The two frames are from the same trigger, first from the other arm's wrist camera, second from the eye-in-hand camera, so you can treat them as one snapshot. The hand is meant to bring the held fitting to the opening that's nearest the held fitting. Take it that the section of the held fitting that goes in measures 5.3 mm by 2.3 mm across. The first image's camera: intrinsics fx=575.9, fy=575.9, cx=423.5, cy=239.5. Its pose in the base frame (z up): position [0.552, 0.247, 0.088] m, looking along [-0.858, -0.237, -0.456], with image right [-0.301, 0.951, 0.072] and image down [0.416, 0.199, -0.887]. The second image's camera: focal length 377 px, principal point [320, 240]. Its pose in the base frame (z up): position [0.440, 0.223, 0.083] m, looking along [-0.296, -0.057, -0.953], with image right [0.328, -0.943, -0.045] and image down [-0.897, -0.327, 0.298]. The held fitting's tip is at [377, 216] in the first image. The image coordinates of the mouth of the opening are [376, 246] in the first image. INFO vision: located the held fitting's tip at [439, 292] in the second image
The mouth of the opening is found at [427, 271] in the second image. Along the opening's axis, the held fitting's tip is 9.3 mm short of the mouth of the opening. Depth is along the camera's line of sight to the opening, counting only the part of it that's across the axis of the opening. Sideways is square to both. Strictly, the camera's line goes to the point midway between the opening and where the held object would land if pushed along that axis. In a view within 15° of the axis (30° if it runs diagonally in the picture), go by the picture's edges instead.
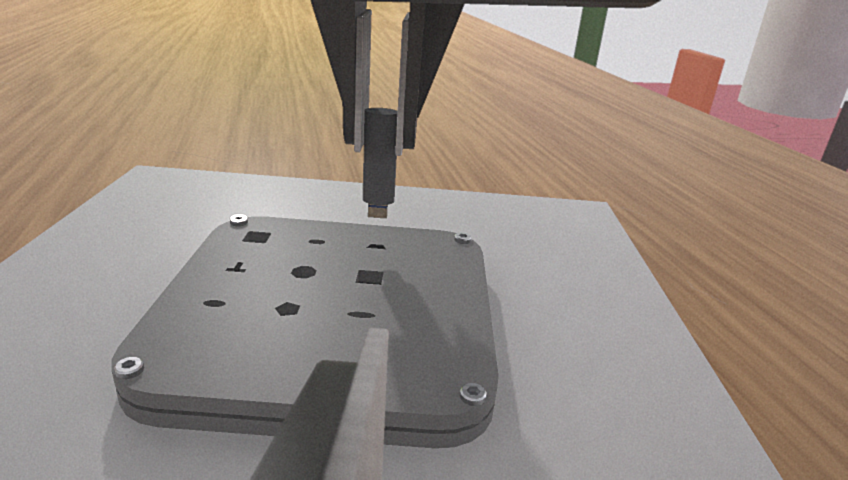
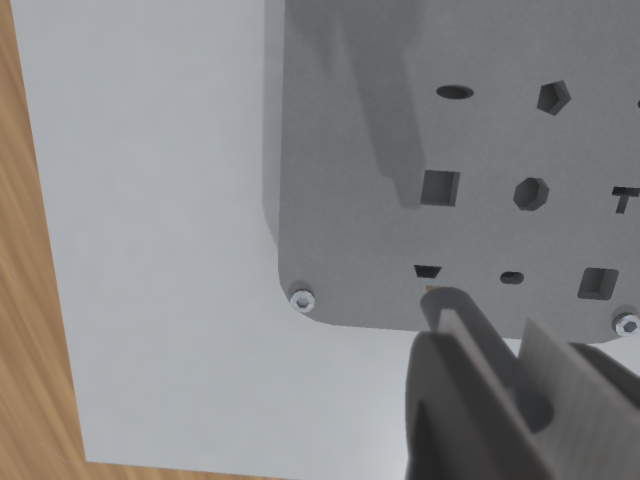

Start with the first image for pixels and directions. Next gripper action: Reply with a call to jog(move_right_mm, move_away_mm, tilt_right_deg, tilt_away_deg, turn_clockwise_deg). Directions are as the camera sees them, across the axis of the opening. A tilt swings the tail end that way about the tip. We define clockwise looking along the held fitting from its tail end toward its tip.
jog(0.0, 0.0, 0, 0, 0)
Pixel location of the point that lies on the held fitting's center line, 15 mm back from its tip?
[379, 163]
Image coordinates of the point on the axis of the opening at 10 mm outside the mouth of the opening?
[377, 213]
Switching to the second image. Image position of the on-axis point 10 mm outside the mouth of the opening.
[440, 293]
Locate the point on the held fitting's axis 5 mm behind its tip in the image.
[446, 305]
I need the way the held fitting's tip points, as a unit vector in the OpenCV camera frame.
[0.05, -0.30, 0.95]
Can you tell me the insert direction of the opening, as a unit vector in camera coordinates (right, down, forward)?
[0.05, -0.30, 0.95]
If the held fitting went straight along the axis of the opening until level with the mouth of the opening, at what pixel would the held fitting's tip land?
[427, 271]
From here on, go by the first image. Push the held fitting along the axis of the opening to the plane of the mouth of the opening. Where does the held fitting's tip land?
[376, 246]
